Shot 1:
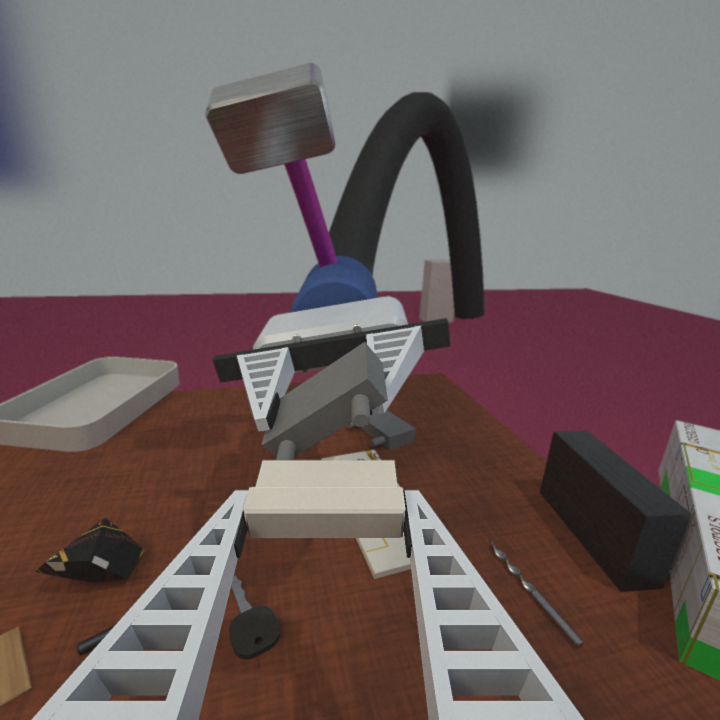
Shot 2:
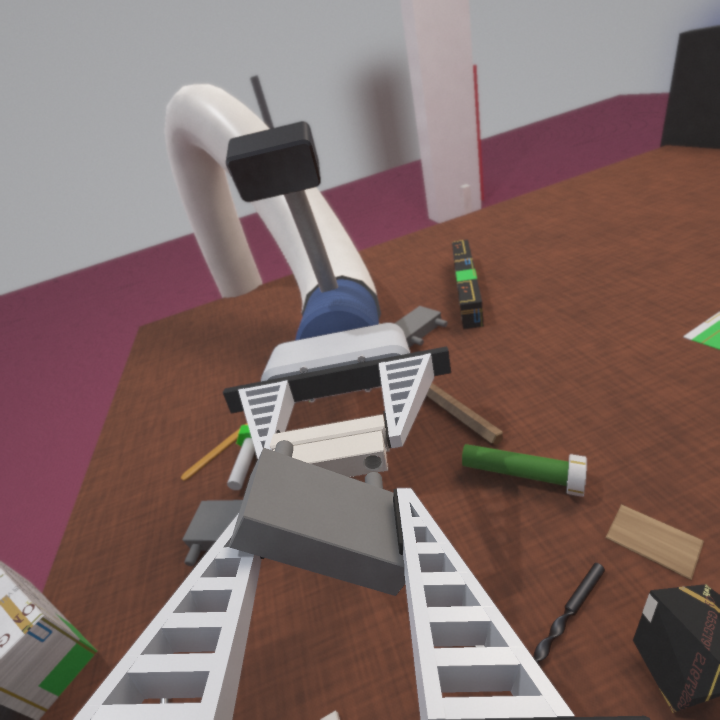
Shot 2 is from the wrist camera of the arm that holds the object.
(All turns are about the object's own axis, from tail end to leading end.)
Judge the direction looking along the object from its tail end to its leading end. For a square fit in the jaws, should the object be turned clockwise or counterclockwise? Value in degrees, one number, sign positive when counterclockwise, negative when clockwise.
26.5

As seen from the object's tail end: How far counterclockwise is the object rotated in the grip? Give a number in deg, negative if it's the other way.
-26.5
